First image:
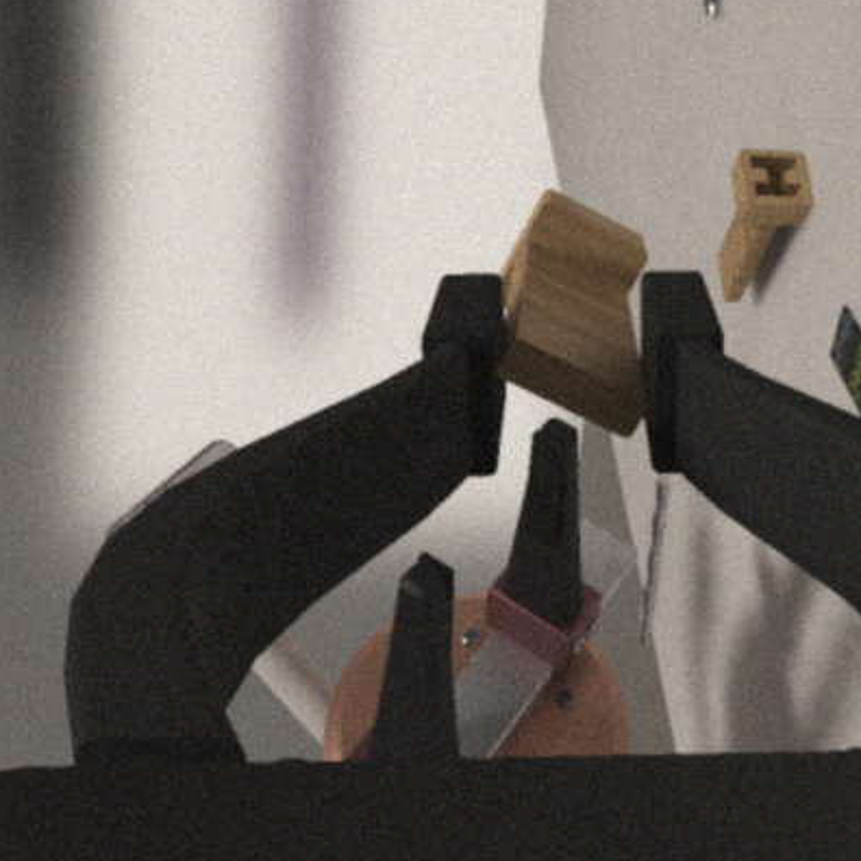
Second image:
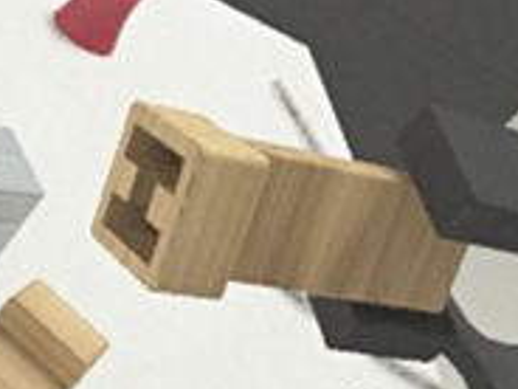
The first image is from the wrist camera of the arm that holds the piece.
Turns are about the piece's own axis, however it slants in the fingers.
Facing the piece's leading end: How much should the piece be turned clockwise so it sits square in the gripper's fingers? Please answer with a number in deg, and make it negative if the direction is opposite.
28.9

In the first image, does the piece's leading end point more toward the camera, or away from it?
away

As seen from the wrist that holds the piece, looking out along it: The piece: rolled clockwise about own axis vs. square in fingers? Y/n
yes
